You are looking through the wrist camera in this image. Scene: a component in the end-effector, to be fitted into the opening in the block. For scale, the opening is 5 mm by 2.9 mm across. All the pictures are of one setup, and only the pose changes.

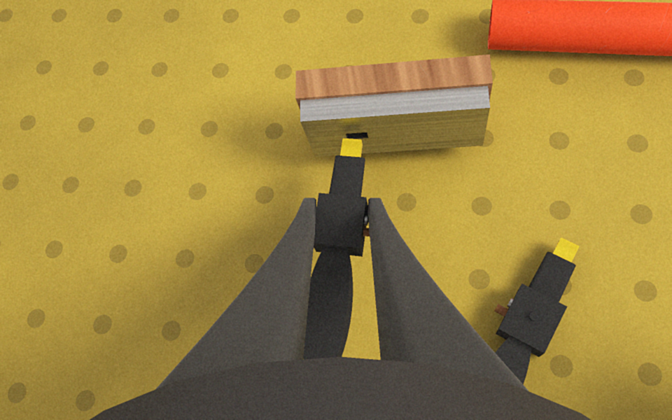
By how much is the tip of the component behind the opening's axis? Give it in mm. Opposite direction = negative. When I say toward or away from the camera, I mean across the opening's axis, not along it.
-1.4
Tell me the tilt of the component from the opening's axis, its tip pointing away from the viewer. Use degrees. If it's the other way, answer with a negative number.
-2
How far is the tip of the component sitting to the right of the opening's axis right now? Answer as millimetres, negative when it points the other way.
-1.1
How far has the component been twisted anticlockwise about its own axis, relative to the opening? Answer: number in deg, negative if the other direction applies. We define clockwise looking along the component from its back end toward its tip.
-1
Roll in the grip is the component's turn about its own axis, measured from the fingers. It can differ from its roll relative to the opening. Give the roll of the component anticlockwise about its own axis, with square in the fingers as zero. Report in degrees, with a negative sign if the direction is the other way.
+7
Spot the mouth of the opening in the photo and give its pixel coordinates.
[357, 135]
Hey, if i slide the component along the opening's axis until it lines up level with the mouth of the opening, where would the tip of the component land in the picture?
[352, 133]

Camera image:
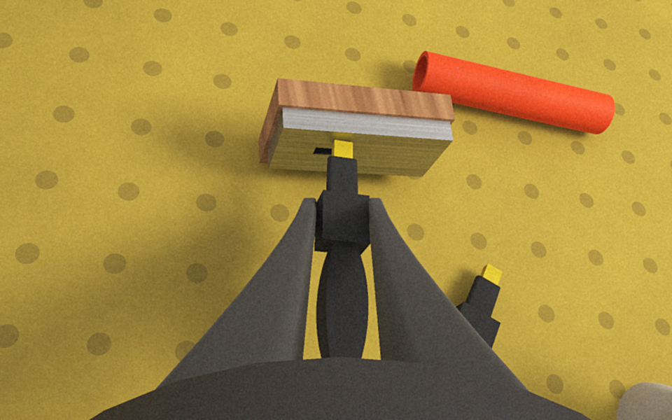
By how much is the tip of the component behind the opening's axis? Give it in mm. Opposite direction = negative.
-3.7
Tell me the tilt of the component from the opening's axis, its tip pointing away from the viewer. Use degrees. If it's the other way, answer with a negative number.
+1
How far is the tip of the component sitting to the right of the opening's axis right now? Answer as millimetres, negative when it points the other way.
+4.7
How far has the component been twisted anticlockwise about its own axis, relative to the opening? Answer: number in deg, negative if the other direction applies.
+1
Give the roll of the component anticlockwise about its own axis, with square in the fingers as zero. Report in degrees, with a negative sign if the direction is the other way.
-15
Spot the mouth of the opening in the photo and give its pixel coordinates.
[324, 151]
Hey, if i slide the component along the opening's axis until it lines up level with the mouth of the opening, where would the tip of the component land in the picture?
[342, 142]

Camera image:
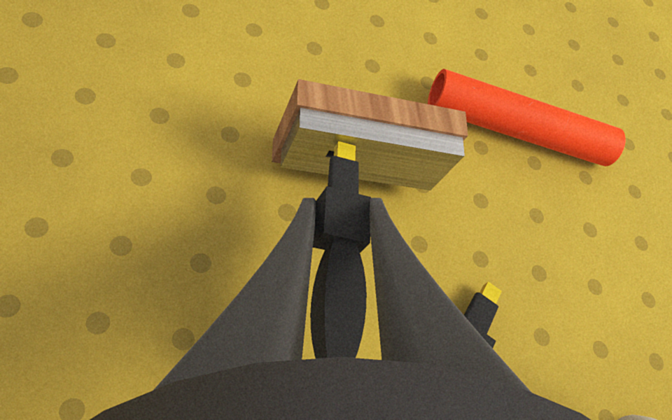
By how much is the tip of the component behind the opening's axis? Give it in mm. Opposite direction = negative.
-5.1
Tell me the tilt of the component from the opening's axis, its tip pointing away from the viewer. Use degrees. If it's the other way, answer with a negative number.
+4
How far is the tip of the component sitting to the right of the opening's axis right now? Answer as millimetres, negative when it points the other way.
+2.0
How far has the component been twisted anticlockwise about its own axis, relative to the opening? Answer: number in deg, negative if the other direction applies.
-4
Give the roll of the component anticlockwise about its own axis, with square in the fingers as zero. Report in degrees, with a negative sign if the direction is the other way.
-22
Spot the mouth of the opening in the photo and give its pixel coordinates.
[337, 155]
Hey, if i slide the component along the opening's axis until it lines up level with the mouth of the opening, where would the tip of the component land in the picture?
[344, 144]

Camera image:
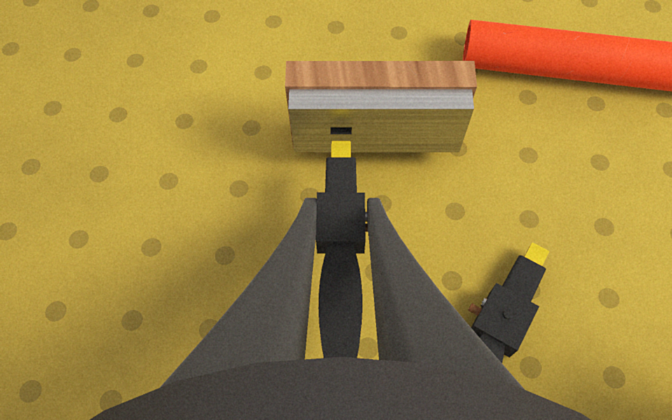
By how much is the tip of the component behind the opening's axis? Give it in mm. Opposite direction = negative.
0.0
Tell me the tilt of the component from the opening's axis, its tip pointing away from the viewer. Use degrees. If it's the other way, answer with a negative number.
0
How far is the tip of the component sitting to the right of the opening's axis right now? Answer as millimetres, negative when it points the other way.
0.0
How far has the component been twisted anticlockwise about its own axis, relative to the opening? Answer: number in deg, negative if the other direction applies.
0
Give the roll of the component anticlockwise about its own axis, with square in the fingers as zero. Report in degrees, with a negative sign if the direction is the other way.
0
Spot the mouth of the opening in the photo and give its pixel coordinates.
[341, 130]
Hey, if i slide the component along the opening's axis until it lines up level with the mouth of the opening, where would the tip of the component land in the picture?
[341, 130]

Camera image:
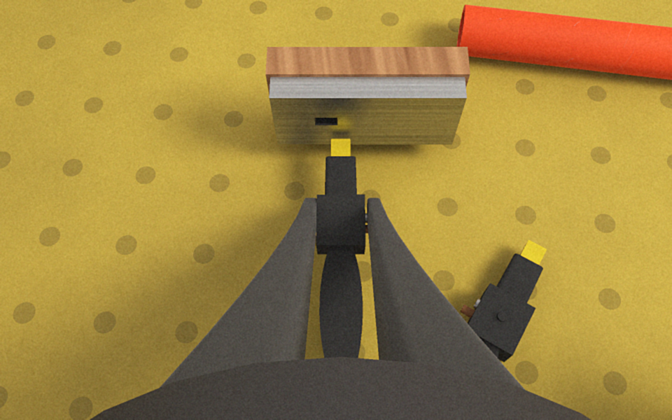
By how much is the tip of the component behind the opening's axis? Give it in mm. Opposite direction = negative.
+7.2
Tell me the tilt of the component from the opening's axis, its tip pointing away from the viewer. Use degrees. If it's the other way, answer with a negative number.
-5
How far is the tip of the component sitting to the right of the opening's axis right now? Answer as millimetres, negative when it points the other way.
+3.6
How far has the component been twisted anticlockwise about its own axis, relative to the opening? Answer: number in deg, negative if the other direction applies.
0
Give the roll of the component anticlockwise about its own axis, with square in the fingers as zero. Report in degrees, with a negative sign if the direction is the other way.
0
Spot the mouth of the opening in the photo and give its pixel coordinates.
[326, 121]
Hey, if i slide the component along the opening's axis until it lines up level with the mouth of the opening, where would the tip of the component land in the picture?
[340, 137]

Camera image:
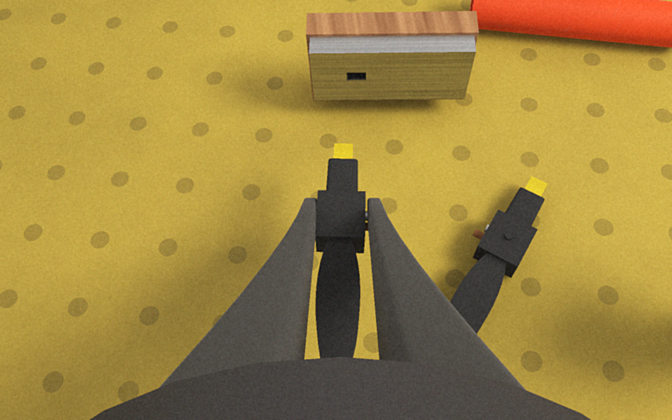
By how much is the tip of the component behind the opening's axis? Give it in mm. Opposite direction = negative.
-5.8
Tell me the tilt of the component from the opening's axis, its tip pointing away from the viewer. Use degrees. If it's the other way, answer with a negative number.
+3
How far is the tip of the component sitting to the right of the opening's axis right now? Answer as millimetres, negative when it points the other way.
-3.3
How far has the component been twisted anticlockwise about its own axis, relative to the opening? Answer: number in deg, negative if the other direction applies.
-2
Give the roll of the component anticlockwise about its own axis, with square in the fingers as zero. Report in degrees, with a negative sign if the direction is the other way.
0
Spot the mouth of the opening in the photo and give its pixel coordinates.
[356, 76]
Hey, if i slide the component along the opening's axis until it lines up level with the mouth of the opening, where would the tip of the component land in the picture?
[344, 62]

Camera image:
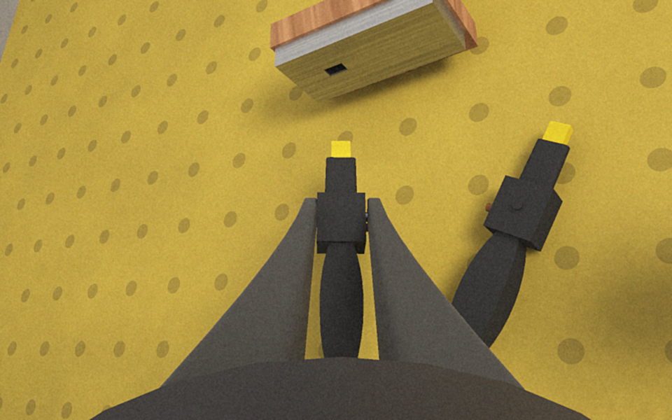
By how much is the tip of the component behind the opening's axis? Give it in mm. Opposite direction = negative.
+1.6
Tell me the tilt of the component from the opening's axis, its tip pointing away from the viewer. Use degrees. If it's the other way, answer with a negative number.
+2
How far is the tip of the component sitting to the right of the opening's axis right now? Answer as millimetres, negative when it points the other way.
+0.9
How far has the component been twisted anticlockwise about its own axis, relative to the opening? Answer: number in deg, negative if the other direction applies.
-33
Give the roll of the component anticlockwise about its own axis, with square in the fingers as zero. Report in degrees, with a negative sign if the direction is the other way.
-1
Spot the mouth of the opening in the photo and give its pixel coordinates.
[335, 69]
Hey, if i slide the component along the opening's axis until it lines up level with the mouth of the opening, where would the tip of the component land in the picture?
[339, 73]

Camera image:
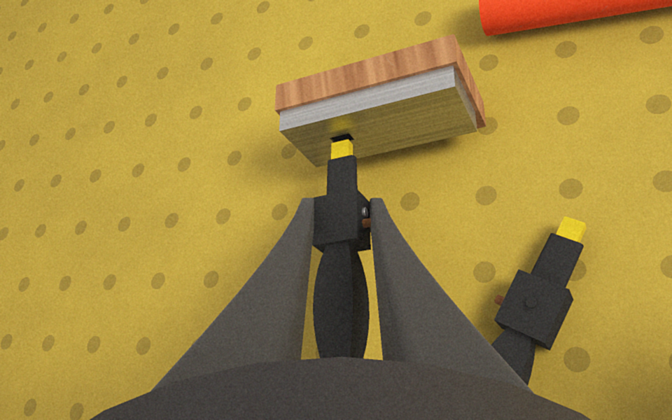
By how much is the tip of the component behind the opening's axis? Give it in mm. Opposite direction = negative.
-0.1
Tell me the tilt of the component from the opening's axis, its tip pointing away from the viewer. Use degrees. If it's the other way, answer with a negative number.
0
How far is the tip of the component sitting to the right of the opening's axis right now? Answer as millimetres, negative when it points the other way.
0.0
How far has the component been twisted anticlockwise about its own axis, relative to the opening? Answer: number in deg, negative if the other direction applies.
0
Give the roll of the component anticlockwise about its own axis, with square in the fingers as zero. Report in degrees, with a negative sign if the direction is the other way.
+25
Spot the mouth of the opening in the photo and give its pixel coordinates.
[341, 138]
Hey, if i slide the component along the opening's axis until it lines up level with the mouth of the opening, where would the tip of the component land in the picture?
[342, 138]
